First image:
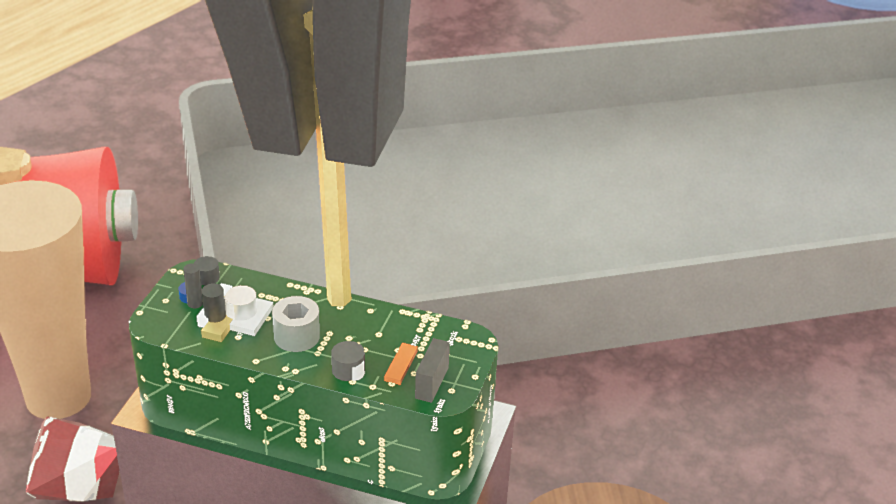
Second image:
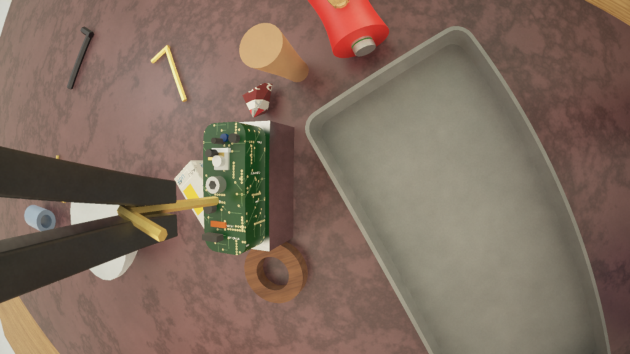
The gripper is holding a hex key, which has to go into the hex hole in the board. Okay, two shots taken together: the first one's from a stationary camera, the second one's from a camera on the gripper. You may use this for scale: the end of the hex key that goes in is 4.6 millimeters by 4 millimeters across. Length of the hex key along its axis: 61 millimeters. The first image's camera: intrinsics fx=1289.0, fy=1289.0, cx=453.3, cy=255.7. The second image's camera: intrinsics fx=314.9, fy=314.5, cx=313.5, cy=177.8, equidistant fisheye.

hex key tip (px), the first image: (339, 300)
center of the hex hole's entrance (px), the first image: (295, 311)
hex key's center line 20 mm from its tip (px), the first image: (334, 214)
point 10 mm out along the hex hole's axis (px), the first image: (293, 270)
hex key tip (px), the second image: (216, 200)
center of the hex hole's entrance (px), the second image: (212, 185)
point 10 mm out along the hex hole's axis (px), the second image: (200, 186)
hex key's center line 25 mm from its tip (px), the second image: (184, 204)
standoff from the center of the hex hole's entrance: 2 mm
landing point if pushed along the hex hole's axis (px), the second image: (218, 200)
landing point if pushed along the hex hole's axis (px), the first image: (339, 308)

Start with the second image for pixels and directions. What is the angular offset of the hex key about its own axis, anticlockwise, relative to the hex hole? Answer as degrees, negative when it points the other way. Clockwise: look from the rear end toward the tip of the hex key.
-16

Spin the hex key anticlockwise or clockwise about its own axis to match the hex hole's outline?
anticlockwise

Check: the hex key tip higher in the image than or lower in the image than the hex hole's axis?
lower

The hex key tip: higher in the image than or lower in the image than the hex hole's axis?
lower

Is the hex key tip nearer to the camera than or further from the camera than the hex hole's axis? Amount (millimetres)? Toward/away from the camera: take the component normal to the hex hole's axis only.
2 mm nearer

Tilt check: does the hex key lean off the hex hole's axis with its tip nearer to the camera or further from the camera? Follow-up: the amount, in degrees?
1° further

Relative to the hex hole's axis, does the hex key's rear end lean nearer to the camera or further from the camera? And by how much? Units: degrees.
1° nearer
